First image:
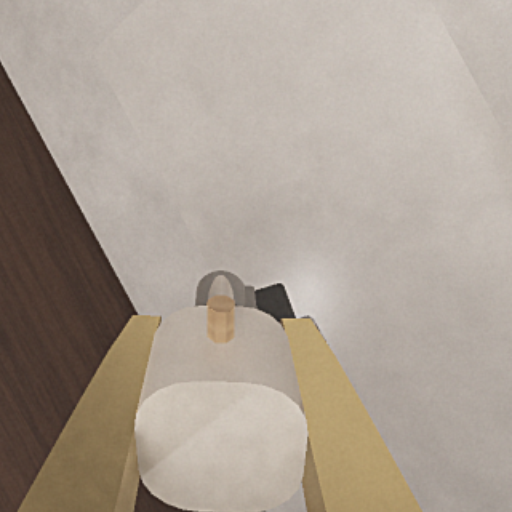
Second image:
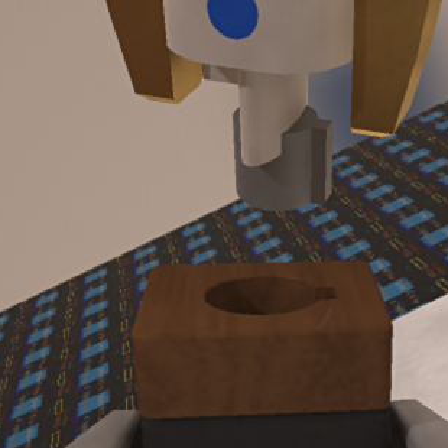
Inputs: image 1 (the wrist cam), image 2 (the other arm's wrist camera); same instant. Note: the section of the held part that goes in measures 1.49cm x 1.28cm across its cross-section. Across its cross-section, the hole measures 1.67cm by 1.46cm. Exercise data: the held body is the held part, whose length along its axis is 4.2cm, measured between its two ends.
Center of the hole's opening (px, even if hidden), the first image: (255, 395)
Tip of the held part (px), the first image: (221, 290)
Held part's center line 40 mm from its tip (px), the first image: (220, 441)
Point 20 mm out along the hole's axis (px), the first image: (255, 454)
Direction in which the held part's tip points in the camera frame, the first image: [0.04, -0.34, 0.94]
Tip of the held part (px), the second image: (277, 192)
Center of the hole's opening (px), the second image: (263, 293)
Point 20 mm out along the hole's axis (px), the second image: (257, 133)
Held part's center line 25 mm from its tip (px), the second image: (274, 31)
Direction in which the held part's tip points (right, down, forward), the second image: [-0.04, 0.78, 0.62]
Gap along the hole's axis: 4.9 mm
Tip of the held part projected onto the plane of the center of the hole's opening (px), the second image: (277, 222)
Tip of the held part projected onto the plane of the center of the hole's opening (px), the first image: (222, 283)
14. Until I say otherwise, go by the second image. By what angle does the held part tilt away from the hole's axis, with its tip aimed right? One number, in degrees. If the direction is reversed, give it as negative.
0
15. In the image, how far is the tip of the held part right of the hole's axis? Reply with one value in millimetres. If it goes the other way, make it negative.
2.4
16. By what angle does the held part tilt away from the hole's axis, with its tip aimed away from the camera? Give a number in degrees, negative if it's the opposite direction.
14
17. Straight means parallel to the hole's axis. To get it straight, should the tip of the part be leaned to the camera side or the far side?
Lean it 14° to the camera side.
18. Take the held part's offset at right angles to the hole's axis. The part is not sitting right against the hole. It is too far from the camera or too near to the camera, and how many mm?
Too far from the camera, by 33.4 mm.
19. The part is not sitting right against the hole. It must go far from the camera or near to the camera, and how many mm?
Near to the camera, by 33.4 mm.
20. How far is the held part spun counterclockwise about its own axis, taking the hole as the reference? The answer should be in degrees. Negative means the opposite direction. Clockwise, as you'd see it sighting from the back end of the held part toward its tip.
-22
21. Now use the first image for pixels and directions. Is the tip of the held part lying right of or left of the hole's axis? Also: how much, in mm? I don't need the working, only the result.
Left, 11.8 mm
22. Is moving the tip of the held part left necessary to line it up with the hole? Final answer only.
No
